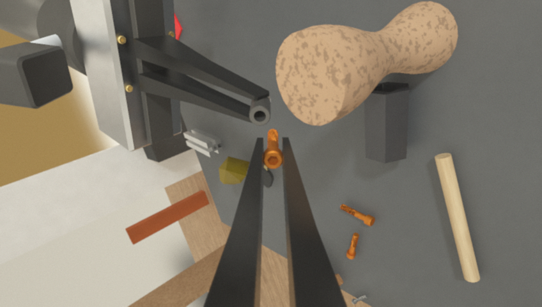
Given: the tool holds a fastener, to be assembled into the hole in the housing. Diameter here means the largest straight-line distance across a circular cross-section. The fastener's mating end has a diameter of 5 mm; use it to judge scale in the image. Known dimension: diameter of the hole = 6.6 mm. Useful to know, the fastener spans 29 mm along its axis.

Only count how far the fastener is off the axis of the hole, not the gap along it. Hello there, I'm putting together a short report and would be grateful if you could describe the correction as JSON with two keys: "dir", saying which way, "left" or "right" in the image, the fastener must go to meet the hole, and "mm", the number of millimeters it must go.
{"dir": "left", "mm": 6.9}
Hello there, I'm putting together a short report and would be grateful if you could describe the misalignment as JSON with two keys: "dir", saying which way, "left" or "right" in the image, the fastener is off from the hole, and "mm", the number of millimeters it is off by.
{"dir": "right", "mm": 6.9}
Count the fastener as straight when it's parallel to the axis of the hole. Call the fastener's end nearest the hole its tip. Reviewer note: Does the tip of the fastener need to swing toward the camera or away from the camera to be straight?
The tip needs to swing 7° toward the camera.
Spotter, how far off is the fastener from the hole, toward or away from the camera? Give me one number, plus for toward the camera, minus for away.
+1.2 mm
